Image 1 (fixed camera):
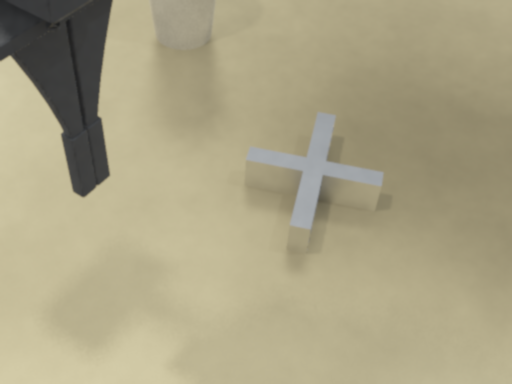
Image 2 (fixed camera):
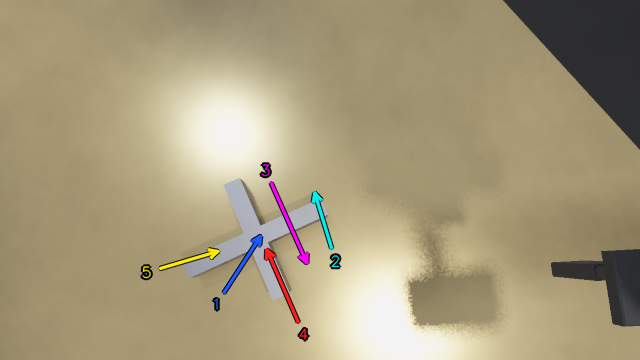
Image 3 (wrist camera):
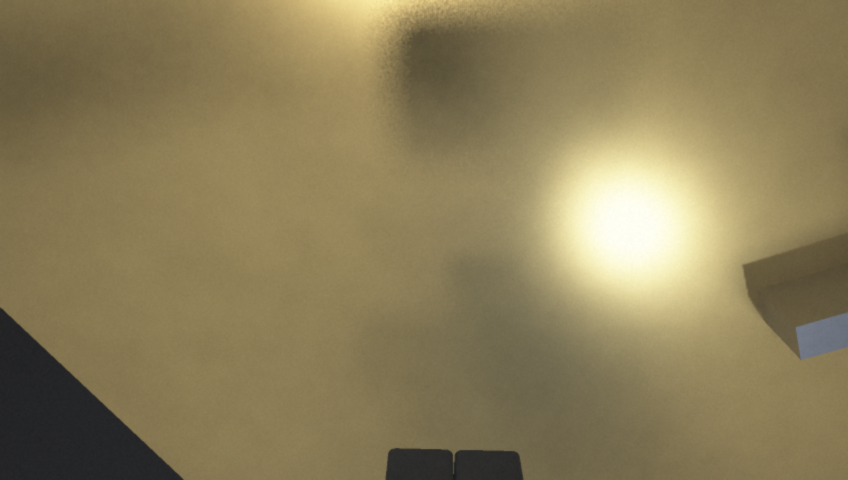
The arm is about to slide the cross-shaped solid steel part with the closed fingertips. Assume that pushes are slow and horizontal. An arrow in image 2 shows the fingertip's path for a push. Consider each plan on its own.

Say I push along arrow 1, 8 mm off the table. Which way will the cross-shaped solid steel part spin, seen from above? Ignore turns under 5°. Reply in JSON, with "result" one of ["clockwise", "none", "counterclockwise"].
{"result": "none"}

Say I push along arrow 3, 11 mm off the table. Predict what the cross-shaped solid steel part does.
It slides, and turns clockwise by about 40° (seen from above).
